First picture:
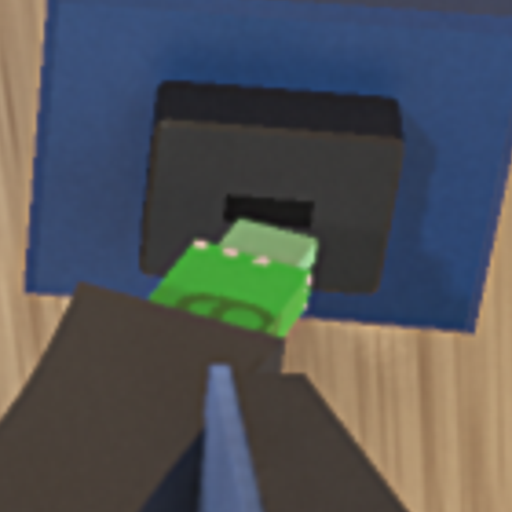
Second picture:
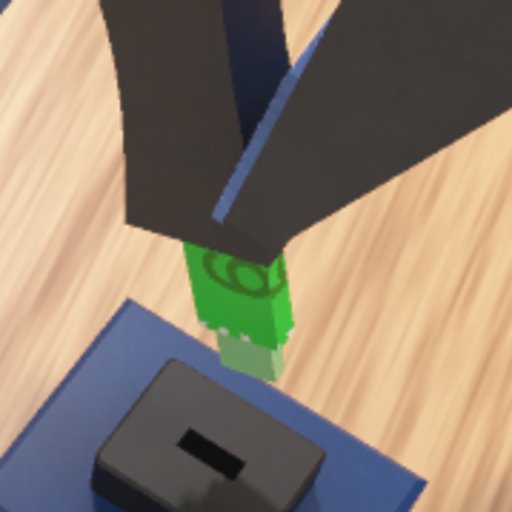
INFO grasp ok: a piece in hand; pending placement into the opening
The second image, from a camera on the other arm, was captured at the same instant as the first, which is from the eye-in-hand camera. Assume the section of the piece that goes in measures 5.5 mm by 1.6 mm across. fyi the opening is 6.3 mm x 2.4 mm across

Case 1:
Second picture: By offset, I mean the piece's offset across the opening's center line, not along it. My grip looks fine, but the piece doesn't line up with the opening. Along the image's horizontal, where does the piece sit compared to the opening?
To the right of it.
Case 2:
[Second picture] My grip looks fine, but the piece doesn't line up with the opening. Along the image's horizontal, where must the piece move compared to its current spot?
To the left of it.
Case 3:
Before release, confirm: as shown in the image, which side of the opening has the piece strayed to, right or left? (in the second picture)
Right
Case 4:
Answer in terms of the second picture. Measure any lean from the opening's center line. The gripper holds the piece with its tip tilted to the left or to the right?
The tip is tilted to the right.
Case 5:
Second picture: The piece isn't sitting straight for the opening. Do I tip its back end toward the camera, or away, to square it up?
Toward
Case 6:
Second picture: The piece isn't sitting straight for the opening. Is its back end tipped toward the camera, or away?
Away
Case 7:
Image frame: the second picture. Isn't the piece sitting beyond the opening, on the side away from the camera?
Yes
